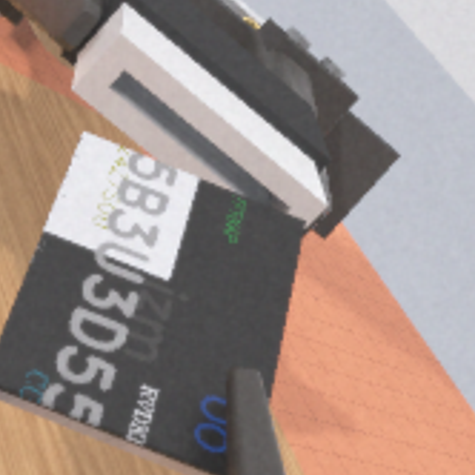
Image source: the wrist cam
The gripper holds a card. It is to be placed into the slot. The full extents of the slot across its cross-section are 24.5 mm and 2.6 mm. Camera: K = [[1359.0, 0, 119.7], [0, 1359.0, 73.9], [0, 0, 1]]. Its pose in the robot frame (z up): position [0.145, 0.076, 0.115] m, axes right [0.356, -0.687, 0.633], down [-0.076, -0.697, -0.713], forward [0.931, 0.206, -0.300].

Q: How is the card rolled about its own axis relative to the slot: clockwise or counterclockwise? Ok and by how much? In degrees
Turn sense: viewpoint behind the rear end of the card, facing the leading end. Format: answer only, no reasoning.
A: 21° counterclockwise
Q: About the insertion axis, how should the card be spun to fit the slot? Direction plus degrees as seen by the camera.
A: CW 21°
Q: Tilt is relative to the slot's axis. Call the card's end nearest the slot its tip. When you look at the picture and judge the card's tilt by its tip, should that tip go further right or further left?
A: The tip should go further left.
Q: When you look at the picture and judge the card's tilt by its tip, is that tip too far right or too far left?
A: The tip is too far right.
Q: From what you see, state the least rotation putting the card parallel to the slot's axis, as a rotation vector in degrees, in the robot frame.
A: [-10, 23, -4]
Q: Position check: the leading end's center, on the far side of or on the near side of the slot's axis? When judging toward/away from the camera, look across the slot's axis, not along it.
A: near side
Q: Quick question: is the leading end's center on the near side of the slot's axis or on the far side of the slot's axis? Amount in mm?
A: 1.3 mm to the near side
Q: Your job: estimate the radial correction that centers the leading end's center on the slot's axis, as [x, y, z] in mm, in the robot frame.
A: [0.7, -1.7, 0.0]
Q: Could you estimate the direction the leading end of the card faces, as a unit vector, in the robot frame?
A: [0.84, 0.41, 0.36]
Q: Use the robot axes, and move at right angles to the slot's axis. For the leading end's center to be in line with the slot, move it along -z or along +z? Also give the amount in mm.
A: 0.0 mm
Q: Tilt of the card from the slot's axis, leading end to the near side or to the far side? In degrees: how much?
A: 21° to the near side
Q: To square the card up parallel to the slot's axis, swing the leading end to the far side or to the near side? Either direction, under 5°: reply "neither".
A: far side
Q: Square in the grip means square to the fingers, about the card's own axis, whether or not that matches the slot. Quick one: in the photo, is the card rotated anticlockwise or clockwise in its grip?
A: It's rotated clockwise in its grip.
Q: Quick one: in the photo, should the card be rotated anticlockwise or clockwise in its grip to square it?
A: It should be rotated anticlockwise in its grip.
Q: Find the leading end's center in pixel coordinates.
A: (192, 181)
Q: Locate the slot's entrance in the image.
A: (201, 148)
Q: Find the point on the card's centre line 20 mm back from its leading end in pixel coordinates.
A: (147, 331)
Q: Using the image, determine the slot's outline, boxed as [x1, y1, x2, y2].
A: [108, 69, 291, 224]
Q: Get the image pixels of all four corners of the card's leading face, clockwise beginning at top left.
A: (84, 129), (306, 219), (298, 232), (78, 143)
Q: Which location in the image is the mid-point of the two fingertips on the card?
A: (107, 378)
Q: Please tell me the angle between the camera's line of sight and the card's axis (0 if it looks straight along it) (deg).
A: 44
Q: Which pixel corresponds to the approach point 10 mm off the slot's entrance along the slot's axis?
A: (204, 181)
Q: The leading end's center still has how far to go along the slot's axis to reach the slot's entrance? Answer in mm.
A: 13.1 mm
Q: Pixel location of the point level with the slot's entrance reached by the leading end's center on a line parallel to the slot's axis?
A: (188, 138)
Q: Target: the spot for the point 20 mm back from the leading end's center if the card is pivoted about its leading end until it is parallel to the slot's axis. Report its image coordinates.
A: (198, 266)
